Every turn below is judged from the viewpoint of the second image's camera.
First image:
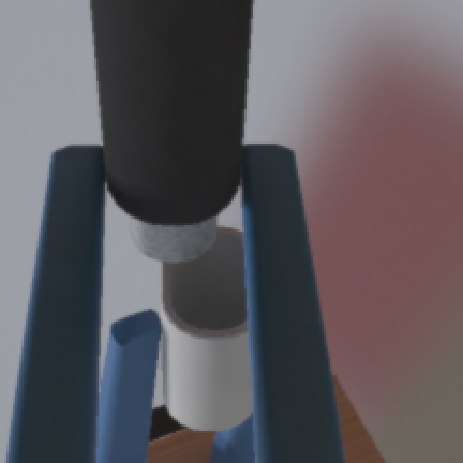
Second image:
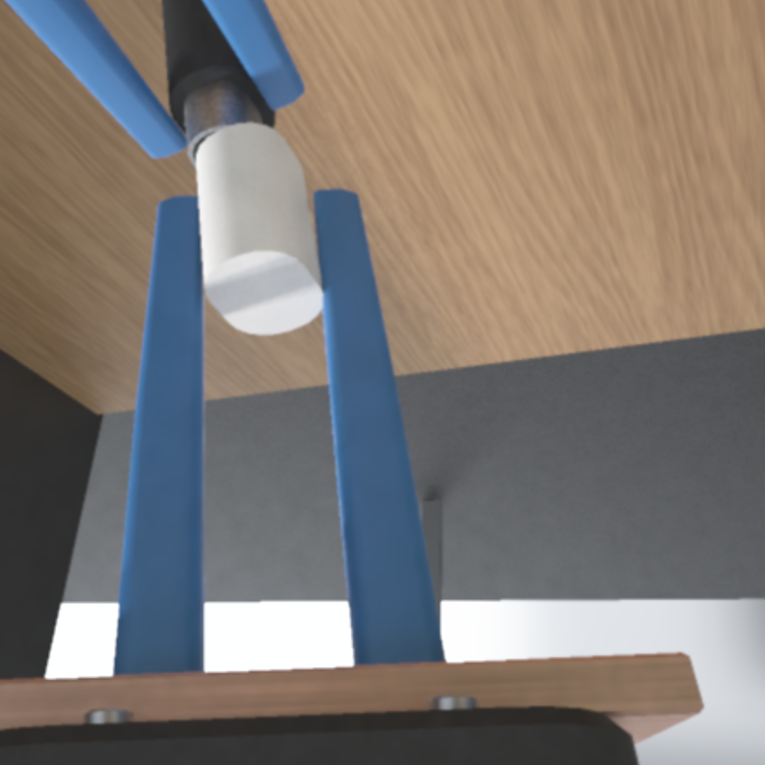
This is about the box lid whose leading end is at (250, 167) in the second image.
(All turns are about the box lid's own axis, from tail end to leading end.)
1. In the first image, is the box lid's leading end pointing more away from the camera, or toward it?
toward
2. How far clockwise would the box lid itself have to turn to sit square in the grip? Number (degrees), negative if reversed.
24
